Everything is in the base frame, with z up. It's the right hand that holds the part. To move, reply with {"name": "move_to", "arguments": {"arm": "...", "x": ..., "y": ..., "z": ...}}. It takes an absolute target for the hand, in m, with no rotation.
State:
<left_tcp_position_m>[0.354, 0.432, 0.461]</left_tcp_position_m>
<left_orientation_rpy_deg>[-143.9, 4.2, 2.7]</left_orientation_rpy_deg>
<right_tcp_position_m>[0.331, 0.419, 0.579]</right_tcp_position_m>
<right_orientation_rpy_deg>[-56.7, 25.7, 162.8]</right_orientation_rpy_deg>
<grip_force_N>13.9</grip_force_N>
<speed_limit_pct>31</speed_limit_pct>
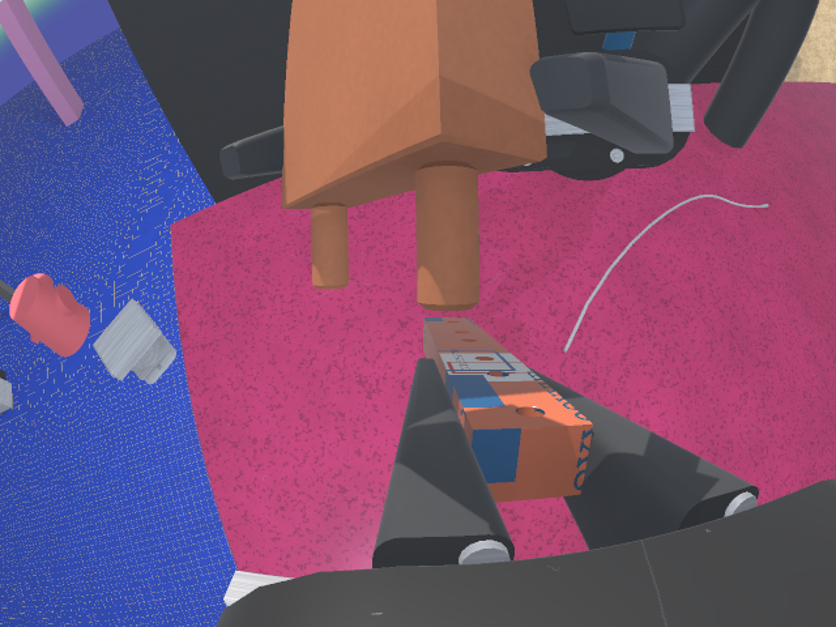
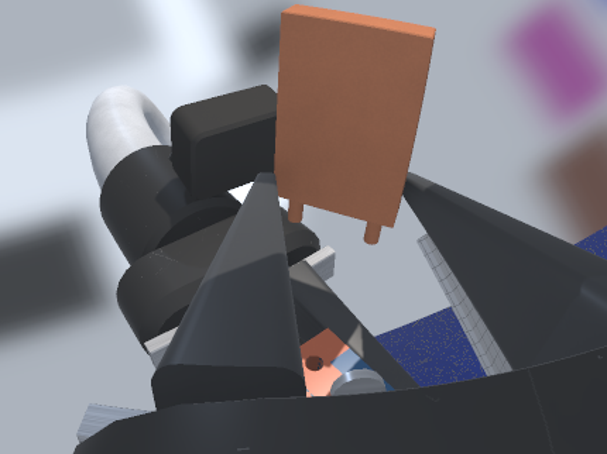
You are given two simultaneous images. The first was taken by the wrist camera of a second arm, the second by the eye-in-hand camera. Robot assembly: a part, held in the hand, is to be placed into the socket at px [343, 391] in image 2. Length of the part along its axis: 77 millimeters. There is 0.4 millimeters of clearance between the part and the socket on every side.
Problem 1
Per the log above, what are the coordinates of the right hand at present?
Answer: [0.331, 0.419, 0.579]
